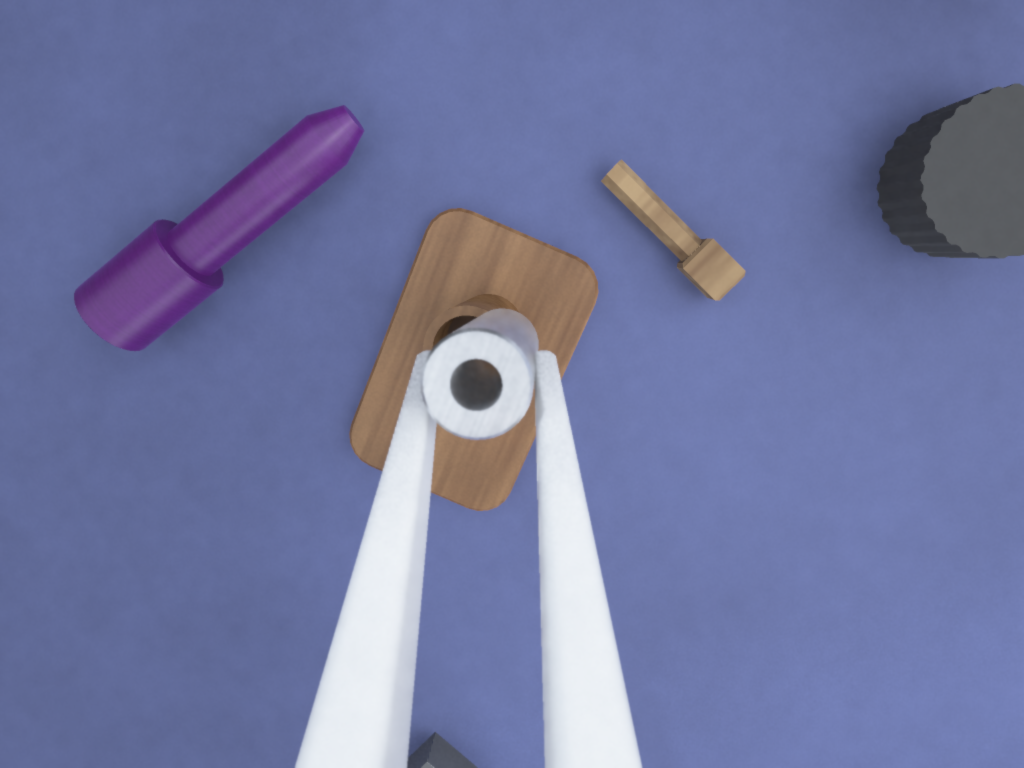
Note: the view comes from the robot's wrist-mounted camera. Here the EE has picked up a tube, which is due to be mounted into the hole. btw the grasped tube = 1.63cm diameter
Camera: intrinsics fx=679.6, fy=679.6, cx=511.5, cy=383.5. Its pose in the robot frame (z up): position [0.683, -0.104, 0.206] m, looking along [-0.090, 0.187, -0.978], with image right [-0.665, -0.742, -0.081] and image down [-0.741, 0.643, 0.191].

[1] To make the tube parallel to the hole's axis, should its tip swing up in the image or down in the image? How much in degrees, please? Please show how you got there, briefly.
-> Tip at (502, 344)
50 mm back along its center line: (481, 377)
If it were straight, that would be at (471, 388)
The difference has a component of 11.1 px up in the image
At about 6.41 px/mm, that's 11.1 / 6.41 = 1.7 mm
Its back end leans asin(1.7 / 50) = 2° that way, so its tip points down in the image
So: up, 2°

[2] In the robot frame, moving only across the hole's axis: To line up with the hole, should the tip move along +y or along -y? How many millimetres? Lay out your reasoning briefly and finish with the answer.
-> Move right ≈ -9.1 mm, along [-0.67, -0.74, 0.00]
Move down in the image ≈ 2.4 mm, along [-0.74, 0.67, 0.00]
y: -9.1 × -0.74 + 2.4 × 0.67 = 8.3 mm
So: +y, 8.3 mm

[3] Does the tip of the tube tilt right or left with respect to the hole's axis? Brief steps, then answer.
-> Tip at (502, 344)
50 mm back along its center line: (481, 377)
If it were straight, that would be at (471, 388)
The difference has a component of 9.5 px right
At about 6.48 px/mm, that's 9.5 / 6.48 = 1.5 mm
Its back end leans asin(1.5 / 50) = 2° that way, so its tip points left
So: left

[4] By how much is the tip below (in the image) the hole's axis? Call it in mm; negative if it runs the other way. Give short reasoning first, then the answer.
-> Tip at (502, 344), hole at (467, 350)
Gap along the axis ≈ 6.8 mm
Pushed straight in, it lands at (505, 340)
Its miss has a component of 9.9 px up in the image
Scale that way ≈ 4.2 px/mm
Offset = 9.9 / 4.2 = 2.4 mm
So: -2.4

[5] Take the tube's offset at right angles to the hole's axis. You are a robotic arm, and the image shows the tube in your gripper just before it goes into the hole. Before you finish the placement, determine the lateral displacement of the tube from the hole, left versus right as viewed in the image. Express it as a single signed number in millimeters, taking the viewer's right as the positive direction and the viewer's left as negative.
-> +9.1 mm

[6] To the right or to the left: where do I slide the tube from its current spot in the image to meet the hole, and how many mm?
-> To the left, 9.1 mm

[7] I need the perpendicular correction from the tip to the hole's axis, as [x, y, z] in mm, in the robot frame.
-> [4.3, 8.3, 0.0]

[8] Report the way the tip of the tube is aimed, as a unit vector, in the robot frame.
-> [-0.01, 0.04, -1.00]
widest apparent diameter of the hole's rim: 70 px
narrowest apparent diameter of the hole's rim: 68 px
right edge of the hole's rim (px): (501, 350)
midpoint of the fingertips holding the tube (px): (487, 364)
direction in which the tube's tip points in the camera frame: [0.05, -0.16, 0.99]
